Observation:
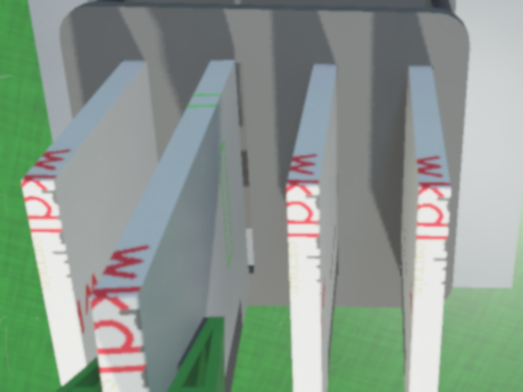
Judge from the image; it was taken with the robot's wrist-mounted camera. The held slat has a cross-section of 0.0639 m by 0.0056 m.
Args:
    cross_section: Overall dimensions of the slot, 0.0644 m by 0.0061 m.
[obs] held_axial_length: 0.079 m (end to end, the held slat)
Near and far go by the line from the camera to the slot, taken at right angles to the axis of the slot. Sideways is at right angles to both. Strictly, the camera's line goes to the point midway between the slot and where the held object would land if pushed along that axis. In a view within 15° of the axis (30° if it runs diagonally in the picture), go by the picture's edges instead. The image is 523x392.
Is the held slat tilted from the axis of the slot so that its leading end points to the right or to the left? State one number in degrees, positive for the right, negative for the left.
-2
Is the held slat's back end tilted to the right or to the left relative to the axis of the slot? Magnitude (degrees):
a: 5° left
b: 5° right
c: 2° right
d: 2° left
c
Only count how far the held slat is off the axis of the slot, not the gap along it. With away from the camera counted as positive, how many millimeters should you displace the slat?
2.5 mm
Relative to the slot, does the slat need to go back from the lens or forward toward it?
Back from the lens, 2.5 mm.
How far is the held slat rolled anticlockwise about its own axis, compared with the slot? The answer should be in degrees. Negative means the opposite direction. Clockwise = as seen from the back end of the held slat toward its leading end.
1
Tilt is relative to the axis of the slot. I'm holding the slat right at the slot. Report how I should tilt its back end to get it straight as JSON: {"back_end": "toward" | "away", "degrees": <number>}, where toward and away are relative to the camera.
{"back_end": "away", "degrees": 6}
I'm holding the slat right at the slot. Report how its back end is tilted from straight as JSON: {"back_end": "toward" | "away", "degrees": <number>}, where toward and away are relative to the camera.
{"back_end": "toward", "degrees": 6}
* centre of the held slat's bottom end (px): (231, 180)
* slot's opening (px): (236, 174)
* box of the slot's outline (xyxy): [216, 62, 254, 273]
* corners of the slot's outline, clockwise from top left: (216, 62), (242, 62), (254, 273), (232, 273)
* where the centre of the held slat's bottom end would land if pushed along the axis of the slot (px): (236, 166)
